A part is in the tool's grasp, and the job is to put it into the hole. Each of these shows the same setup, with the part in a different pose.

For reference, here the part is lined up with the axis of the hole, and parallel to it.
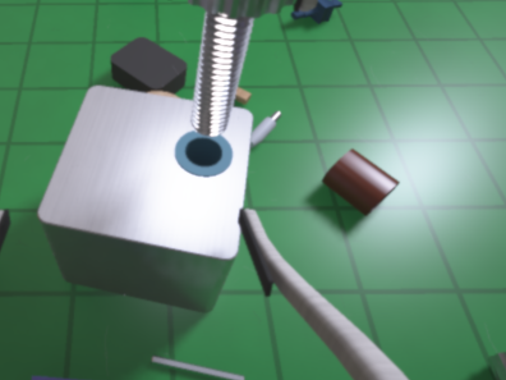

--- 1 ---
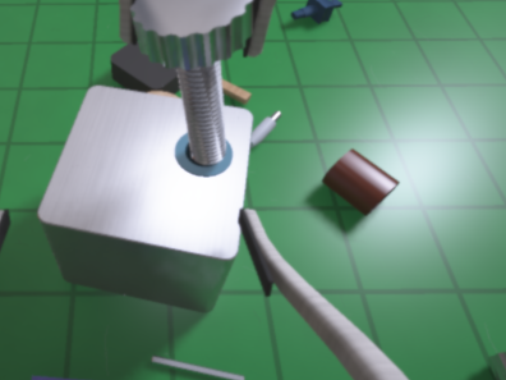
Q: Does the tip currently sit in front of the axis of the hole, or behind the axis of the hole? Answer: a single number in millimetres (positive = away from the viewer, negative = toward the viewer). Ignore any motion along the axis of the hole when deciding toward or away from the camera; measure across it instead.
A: -1.6
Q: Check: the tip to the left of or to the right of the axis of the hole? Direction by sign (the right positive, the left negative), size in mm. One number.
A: 2.2
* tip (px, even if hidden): (208, 152)
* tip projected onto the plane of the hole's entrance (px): (208, 155)
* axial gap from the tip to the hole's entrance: 2.4 mm

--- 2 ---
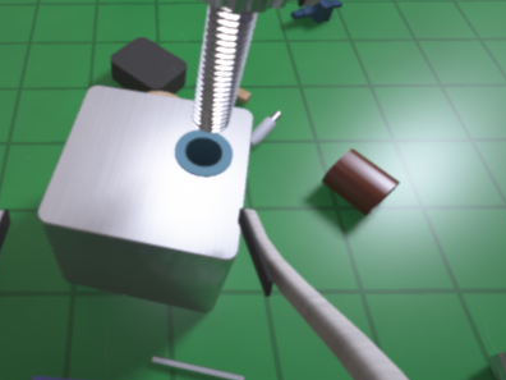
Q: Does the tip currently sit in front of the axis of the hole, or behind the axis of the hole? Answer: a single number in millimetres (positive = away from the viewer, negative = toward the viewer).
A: -0.1
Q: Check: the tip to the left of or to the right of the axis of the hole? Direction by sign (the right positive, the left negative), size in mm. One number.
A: 0.4
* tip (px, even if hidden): (210, 119)
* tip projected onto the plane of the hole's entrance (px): (204, 152)
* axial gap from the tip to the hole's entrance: 22.1 mm

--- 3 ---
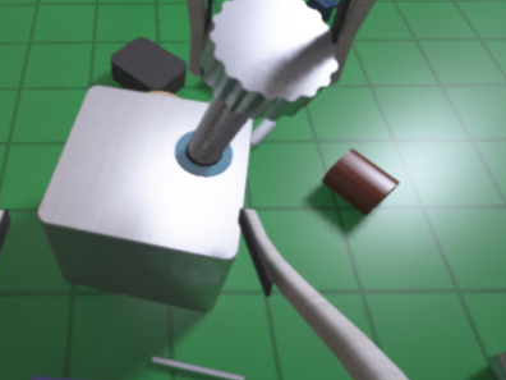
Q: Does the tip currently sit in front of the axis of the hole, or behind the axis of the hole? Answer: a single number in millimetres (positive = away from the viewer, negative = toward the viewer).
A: -0.4
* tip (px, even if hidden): (204, 148)
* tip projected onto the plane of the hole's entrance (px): (203, 152)
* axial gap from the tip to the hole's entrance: 2.7 mm
